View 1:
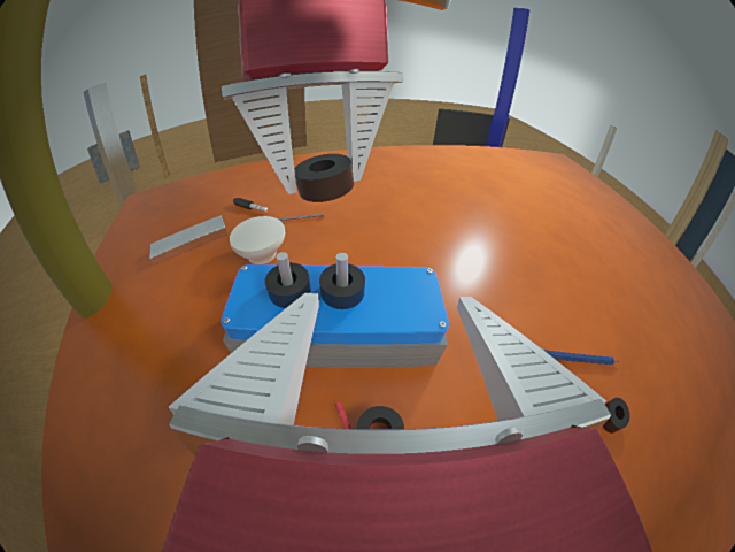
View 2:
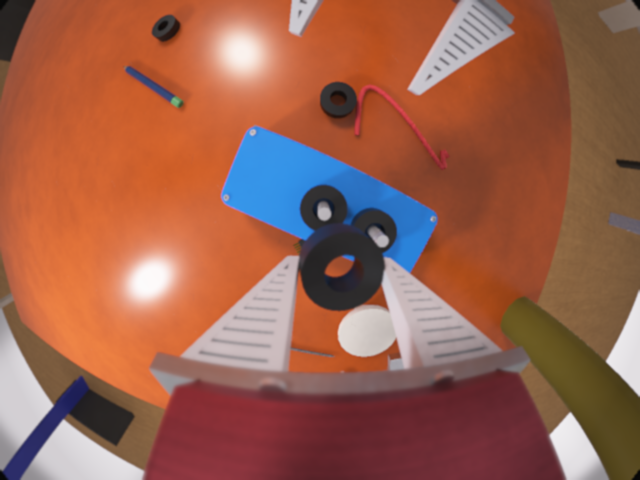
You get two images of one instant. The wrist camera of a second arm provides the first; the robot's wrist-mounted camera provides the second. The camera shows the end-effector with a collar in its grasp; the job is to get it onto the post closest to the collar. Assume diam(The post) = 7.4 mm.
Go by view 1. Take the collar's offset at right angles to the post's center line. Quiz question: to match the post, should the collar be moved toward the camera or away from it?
Toward it
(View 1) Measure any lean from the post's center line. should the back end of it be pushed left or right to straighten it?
right
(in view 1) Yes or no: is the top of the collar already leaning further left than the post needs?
yes
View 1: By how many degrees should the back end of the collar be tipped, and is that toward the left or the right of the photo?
8°, toward the right.
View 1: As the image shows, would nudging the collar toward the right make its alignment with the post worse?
No
